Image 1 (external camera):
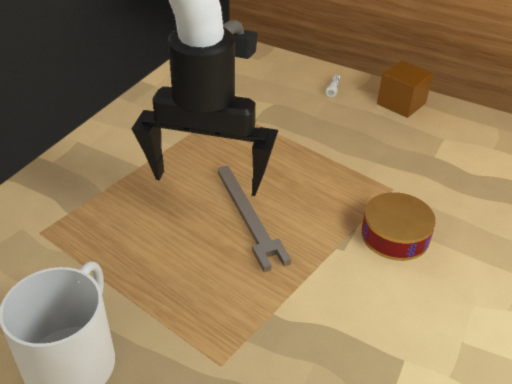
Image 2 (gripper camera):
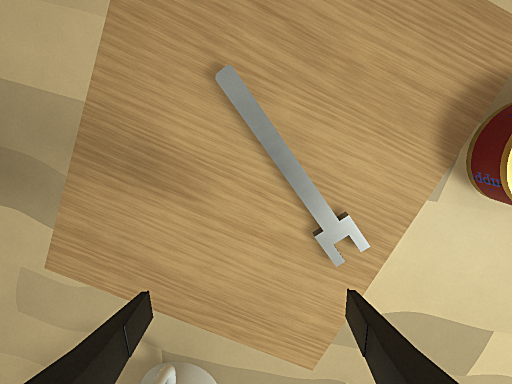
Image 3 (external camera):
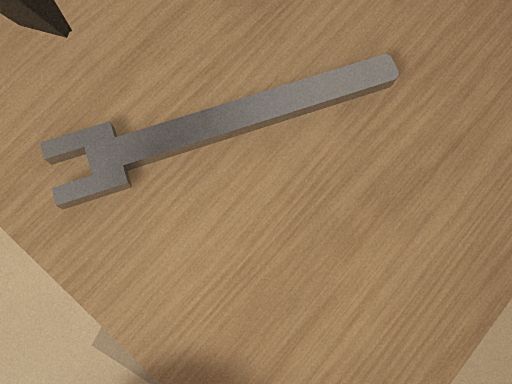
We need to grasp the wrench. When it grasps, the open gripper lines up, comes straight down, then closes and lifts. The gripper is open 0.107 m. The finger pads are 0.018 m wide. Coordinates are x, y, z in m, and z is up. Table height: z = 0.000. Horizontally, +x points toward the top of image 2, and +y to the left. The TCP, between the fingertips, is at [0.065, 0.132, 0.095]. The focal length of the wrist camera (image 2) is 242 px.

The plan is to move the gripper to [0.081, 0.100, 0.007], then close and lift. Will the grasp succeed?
No

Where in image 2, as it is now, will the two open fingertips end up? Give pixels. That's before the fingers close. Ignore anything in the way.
[228, 219] and [351, 217]
